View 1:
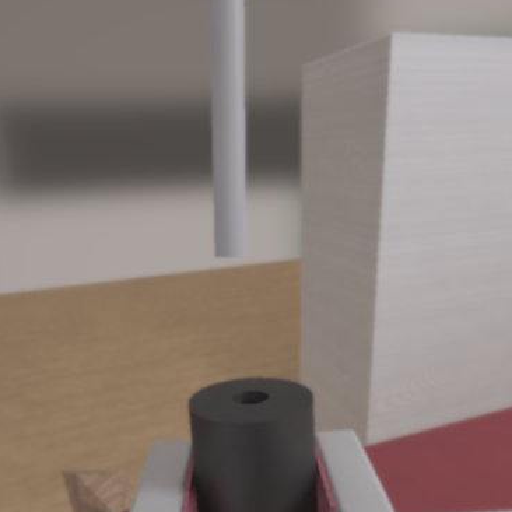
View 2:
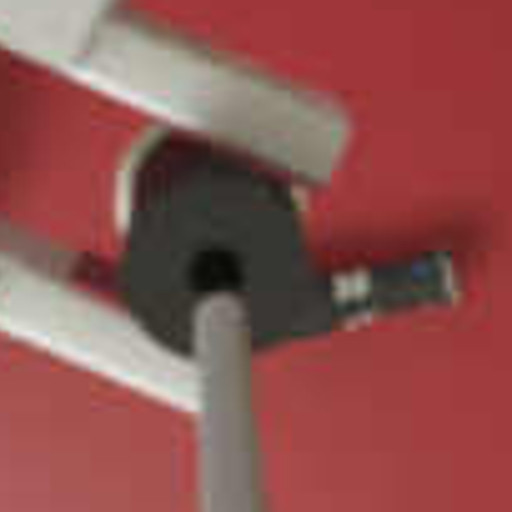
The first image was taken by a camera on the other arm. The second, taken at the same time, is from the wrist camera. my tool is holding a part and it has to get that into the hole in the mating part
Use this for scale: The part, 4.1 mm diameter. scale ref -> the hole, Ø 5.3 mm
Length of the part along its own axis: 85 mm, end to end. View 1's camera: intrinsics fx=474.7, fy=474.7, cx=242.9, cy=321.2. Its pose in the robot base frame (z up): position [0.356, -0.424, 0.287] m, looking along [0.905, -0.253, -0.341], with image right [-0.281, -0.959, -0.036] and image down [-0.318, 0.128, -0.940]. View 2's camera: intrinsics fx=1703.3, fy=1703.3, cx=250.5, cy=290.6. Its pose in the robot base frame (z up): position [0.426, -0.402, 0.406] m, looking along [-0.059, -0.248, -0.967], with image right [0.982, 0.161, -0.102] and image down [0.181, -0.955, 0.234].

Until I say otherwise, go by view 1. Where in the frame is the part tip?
(230, 257)

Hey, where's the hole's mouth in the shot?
(250, 397)

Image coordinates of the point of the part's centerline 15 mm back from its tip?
(228, 138)

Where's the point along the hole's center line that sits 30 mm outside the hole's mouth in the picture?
(237, 180)

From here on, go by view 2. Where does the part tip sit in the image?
(221, 317)

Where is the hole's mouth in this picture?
(216, 273)

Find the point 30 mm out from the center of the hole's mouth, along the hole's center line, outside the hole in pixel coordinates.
(223, 376)

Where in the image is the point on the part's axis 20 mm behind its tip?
(228, 416)

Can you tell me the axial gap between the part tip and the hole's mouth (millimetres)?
20.2

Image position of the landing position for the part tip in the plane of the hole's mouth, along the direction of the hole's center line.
(216, 255)

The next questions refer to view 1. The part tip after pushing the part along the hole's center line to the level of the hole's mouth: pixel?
(239, 399)

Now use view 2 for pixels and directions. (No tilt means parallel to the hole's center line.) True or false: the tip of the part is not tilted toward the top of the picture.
False

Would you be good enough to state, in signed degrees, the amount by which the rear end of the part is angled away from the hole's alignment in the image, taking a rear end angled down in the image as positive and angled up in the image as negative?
+4°

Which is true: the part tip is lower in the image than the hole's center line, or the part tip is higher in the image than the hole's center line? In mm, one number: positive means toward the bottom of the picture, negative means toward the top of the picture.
-1.7

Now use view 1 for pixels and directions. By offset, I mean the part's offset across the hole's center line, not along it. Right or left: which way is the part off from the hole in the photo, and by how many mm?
Left, 1.6 mm

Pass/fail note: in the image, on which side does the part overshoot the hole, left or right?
Left
